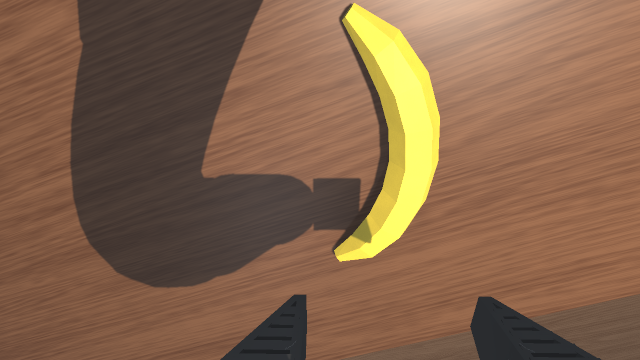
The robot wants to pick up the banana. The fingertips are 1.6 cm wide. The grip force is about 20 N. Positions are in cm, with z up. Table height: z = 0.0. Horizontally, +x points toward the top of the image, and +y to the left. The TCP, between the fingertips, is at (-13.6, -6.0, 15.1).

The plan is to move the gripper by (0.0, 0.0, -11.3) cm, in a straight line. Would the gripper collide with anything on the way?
No.

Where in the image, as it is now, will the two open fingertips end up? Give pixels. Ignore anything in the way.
(314, 172) and (413, 173)

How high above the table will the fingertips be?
3.8 cm
